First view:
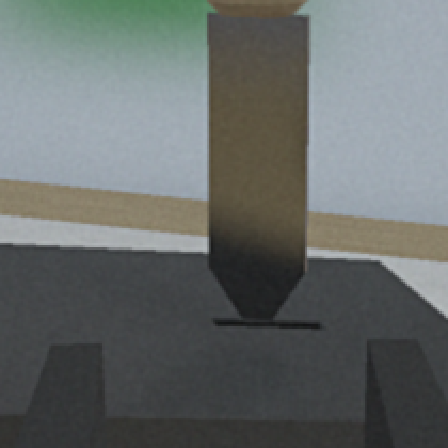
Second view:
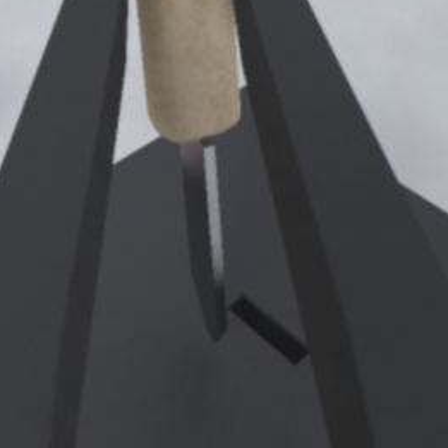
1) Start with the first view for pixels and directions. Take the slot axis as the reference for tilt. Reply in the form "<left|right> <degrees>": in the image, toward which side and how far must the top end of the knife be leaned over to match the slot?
right 5

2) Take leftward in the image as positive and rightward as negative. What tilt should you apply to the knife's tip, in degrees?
5°

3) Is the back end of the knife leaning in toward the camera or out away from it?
toward

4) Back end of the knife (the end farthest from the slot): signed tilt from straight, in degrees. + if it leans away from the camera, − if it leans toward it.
-3°

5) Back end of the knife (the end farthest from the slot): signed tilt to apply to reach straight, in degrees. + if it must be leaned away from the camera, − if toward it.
3°

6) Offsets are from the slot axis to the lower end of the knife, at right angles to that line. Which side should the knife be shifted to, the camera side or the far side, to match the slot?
The far side, 11.8 mm.

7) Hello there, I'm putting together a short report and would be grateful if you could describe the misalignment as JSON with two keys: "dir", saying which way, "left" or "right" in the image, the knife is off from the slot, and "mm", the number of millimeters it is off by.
{"dir": "left", "mm": 1.9}
